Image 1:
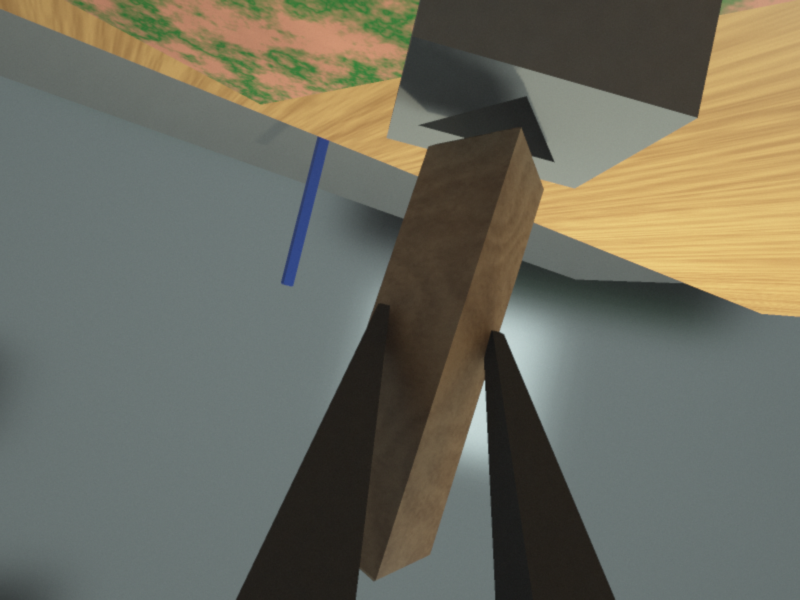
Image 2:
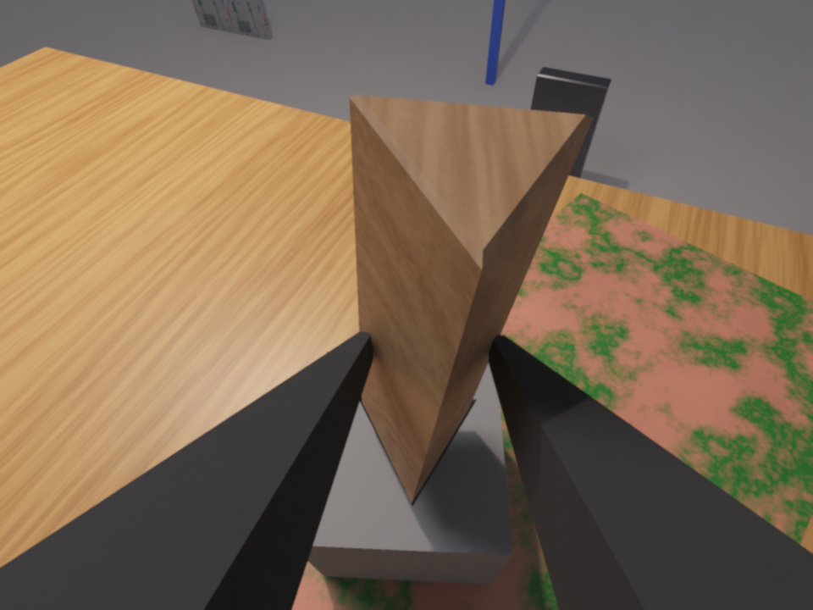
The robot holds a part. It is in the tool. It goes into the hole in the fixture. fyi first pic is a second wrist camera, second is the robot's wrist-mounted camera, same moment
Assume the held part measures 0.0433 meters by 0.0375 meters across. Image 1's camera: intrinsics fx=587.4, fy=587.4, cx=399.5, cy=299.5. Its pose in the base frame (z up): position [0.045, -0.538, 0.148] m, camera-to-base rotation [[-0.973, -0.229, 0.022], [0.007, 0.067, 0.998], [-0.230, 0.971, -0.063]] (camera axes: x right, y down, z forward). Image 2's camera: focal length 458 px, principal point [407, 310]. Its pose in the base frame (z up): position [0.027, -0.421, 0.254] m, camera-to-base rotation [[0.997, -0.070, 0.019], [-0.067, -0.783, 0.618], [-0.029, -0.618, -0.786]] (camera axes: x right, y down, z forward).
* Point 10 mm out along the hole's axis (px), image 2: [415, 420]
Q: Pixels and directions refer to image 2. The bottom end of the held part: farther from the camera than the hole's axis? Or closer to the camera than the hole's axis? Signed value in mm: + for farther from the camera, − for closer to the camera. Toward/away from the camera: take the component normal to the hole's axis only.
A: -6.8
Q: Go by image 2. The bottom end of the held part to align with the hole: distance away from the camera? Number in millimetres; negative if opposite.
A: 6.8
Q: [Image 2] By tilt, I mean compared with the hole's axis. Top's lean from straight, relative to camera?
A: 3° toward the camera.
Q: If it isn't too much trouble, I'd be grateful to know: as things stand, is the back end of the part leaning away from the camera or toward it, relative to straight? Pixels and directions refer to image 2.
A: Toward
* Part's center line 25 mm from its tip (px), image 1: [474, 223]
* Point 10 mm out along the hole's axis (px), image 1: [491, 158]
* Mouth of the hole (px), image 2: [415, 430]
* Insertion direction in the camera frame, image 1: [0.23, -0.97, 0.06]
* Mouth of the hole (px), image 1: [498, 130]
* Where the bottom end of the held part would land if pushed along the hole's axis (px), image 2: [414, 446]
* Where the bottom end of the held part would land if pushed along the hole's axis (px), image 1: [504, 123]
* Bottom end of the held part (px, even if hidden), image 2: [413, 436]
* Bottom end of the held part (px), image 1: [497, 152]
